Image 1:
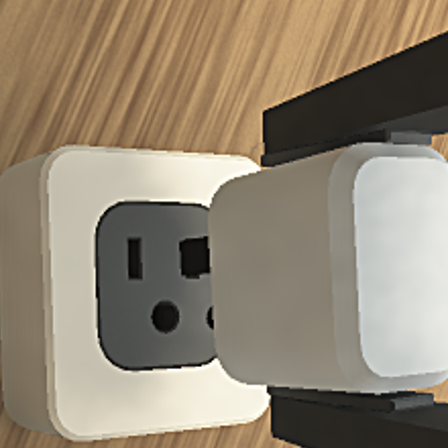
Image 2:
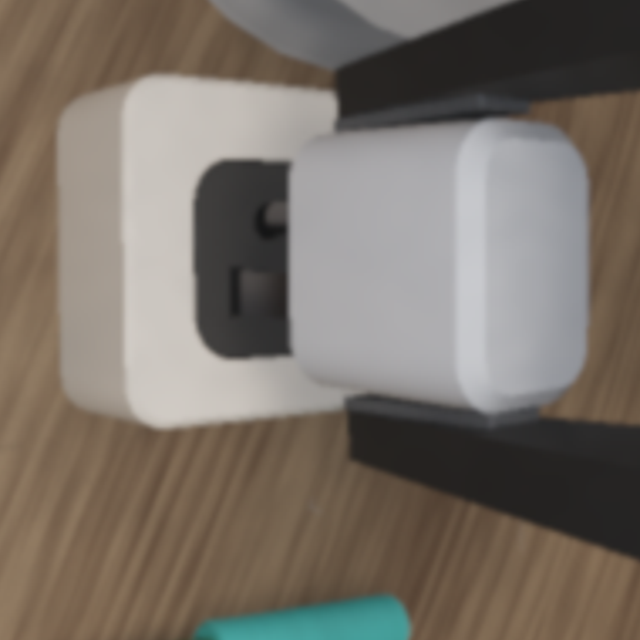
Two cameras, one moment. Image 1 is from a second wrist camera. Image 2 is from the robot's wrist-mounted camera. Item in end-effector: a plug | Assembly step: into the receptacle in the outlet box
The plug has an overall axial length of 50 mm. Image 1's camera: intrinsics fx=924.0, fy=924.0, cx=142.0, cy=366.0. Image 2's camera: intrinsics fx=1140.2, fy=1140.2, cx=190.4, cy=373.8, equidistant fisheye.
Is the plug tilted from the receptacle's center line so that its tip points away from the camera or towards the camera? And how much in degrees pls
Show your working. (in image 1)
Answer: If it were straight, the plug would be seen about 34° from end-on
It's seen about 33° from end-on
Its back end leans 34 - 33 = 1° towards the camera, so its tip points away from the camera
Final answer: Away, 1 degree

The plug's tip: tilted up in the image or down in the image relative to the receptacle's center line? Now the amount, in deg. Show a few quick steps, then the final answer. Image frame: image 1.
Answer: Tip at (213, 285)
30 mm back along its center line: (318, 275)
If it were straight, that would be at (322, 280)
The difference has a component of 4.5 px up in the image
At about 6.43 px/mm, that's 4.5 / 6.43 = 0.7 mm
Its back end leans asin(0.7 / 30) = 1° that way, so its tip points down in the image
Final answer: Down, 1 degree

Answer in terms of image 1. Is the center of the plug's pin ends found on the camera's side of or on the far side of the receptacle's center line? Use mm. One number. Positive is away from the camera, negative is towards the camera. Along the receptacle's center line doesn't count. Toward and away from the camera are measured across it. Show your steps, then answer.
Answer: Image 1: tip at (213, 285), receptacle at (164, 285)
Image 2: tip at (277, 256), receptacle at (270, 258)
Let g be the gap along the axis, d the offset away from image 1's camera, and s the offset downward in image 1
s ≈ 0.5 mm
In image 1 it looks 9.0 mm out along the axis: 0.52 g + 0.85 d = 9.0
In image 2 it looks 1.0 mm out along the axis: 0.6 g - 0.8 d - 0.03 s = 1.0
Solving: g = 8.7 mm, d = 5.3 mm
Final answer: +5.3
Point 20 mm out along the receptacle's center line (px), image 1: (225, 282)
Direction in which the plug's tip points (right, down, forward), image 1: [-0.48, -0.02, 0.88]
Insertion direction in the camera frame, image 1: [-0.50, -0.05, 0.86]
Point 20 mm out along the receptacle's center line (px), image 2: (352, 258)
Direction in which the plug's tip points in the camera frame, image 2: [-0.56, -0.10, 0.82]
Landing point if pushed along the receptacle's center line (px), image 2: (243, 256)
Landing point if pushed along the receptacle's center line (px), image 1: (187, 287)

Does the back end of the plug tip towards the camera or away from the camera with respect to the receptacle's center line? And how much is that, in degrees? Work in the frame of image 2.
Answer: Away, 2 degrees

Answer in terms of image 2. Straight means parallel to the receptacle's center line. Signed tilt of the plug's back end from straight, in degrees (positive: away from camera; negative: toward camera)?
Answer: +2°
